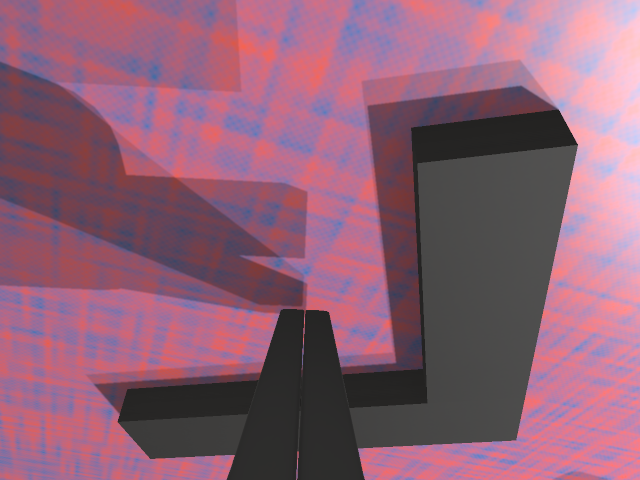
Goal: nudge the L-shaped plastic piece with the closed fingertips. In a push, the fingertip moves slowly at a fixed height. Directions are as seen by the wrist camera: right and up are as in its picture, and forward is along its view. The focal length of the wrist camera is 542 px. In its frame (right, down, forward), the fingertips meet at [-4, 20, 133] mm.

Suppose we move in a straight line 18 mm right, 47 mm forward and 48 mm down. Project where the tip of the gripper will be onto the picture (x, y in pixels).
[363, 445]

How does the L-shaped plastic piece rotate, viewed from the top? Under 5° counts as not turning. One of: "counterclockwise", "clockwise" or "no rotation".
counterclockwise
